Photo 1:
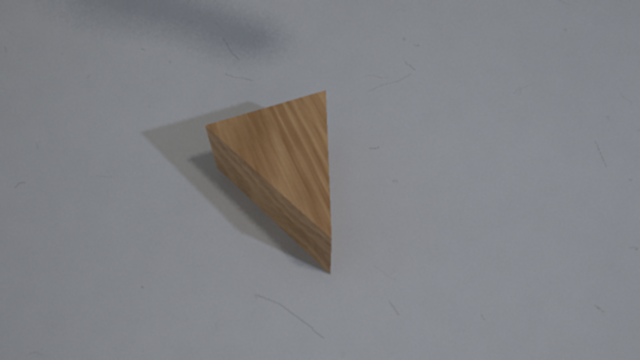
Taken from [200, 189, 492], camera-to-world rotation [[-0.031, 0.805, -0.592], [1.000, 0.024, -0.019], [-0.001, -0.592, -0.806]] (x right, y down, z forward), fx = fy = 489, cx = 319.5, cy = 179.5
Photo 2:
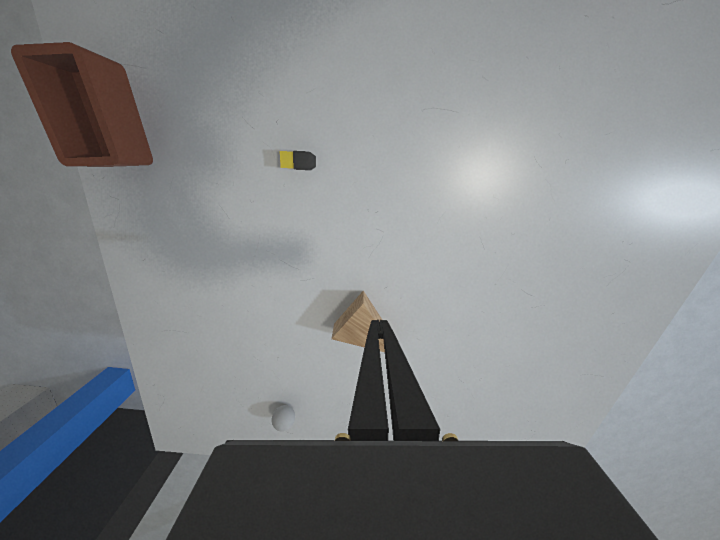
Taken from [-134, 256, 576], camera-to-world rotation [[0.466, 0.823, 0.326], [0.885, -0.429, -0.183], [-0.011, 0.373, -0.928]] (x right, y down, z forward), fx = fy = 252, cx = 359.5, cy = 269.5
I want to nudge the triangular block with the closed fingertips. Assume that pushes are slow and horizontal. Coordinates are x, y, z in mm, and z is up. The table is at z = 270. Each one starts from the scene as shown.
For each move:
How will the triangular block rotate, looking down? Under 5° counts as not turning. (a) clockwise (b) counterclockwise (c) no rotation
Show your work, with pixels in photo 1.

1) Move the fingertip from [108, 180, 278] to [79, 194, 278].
Center of mass: [287, 167]
Path: [307, 294] to [338, 240]
Looking along the push, its line passes 41 mm right of the center of mass.
Pushing on the right turns it counterclockwise.
Answer: b

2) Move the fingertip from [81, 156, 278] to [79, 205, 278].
Center of mass: [287, 167]
Path: [261, 241] to [360, 240]
Looking along the push, its line passes 39 mm right of the center of mass.
Pushing on the right turns it counterclockwise.
Answer: b

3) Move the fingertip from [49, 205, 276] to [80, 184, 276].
Center of mass: [287, 167]
Path: [360, 193] to [318, 243]
Looking along the push, its line passes 36 mm left of the center of mass.
Pushing on the left turns it clockwise.
Answer: a
